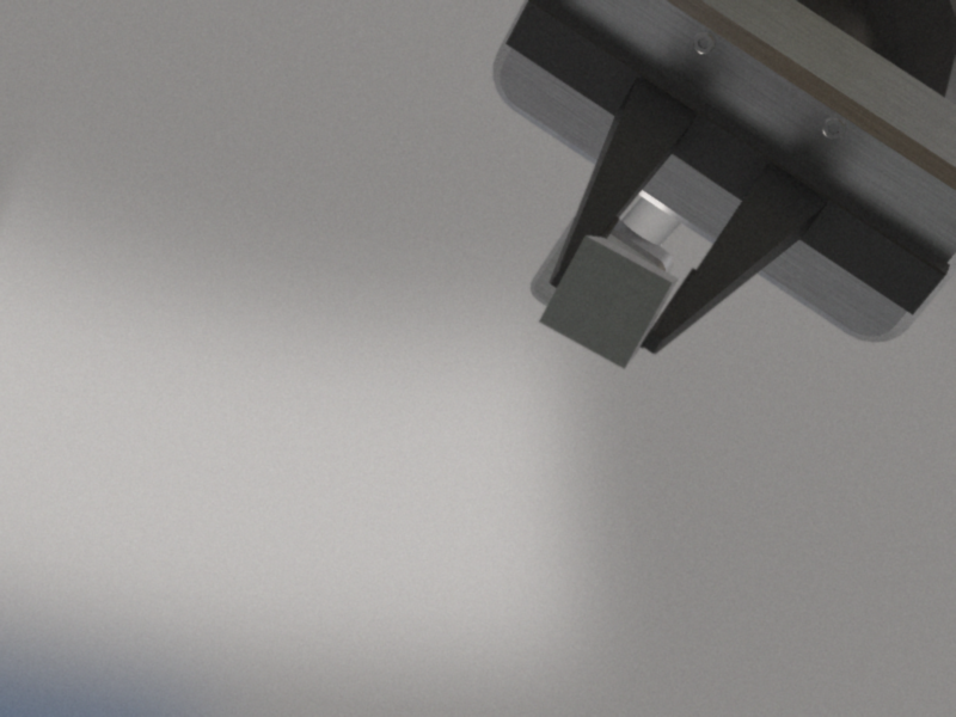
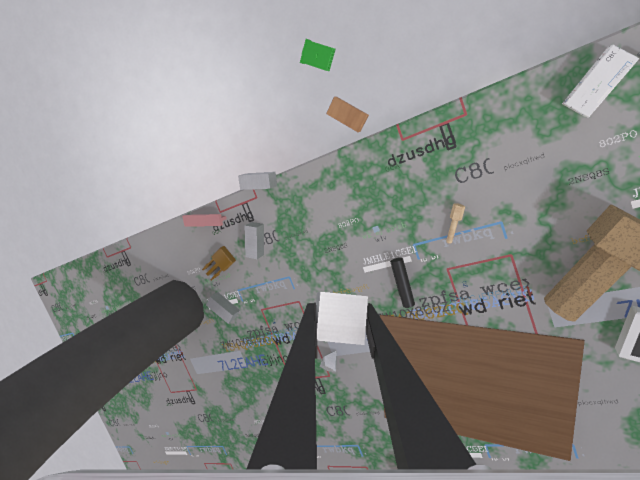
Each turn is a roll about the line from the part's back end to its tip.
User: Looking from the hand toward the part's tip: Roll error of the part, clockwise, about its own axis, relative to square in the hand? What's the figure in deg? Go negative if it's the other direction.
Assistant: 5.4
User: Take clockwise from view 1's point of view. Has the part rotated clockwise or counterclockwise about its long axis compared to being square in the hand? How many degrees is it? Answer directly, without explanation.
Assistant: counterclockwise, 5.4 deg
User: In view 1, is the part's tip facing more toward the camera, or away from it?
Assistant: toward
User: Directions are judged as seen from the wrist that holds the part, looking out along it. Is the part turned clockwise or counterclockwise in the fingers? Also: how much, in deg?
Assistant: clockwise, 5.4 deg
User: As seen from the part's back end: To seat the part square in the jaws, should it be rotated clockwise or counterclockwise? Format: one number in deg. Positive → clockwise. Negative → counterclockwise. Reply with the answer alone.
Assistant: -5.4
